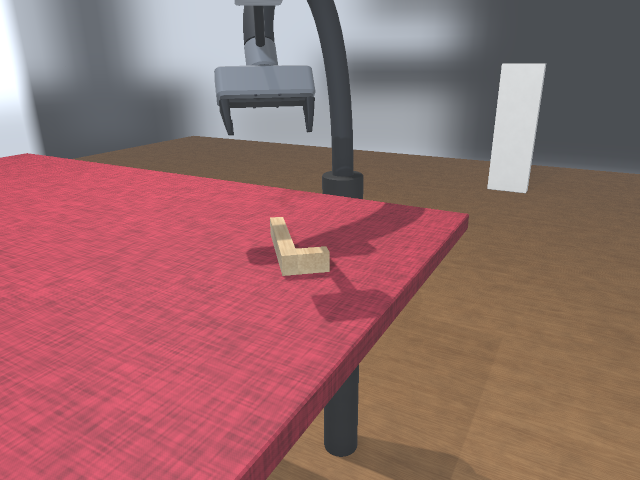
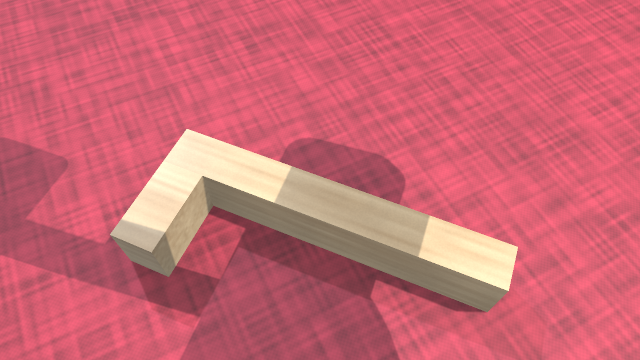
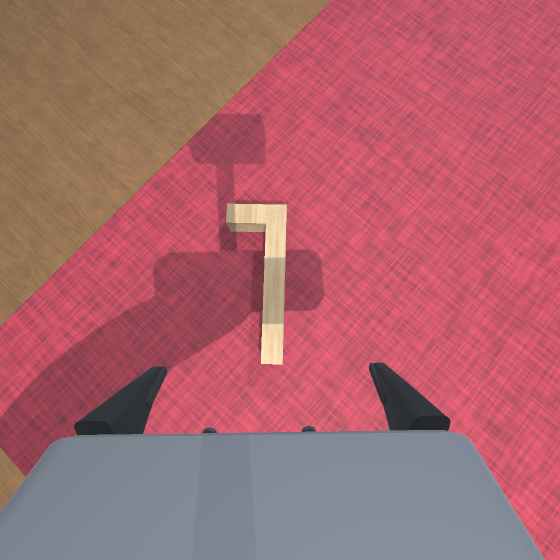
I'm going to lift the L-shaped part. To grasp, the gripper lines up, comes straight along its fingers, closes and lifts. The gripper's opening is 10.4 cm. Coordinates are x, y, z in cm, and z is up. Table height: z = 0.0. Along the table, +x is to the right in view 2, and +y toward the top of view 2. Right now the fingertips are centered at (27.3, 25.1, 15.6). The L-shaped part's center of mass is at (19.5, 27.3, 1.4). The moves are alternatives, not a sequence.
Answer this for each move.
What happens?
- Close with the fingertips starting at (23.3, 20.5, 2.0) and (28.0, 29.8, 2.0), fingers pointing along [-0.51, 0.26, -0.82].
It's held firmly, and lifts cleanly.
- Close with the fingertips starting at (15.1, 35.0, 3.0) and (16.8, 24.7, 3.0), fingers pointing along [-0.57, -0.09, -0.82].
The fingers miss it, and close on air.
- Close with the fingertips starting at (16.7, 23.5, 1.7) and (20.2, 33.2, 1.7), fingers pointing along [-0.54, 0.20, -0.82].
It's held firmly, and lifts cleanly.
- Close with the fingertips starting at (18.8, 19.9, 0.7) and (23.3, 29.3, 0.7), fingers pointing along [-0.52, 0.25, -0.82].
It's held firmly, and lifts cleanly.
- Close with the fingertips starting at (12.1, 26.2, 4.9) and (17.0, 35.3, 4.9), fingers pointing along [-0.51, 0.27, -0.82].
The fingers miss it, and close on air.
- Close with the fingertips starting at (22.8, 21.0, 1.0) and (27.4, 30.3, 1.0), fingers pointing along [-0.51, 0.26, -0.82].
It's held firmly, and lifts cleanly.
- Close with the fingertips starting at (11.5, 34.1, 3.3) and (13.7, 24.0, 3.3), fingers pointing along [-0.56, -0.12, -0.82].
A finger catches its edge, and pushes it aside.
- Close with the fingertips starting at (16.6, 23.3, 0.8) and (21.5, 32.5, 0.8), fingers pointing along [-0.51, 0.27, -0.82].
It's held firmly, and lifts cleanly.
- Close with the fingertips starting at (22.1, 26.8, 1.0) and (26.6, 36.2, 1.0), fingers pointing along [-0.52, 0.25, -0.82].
A finger hits the L-shaped part on the way in.
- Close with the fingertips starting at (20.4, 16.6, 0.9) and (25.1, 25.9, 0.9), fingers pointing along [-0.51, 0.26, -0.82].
A finger hits the L-shaped part on the way in.
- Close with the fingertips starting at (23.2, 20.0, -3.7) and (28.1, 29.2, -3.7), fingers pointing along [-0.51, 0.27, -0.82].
A finger hits the table on the way in.
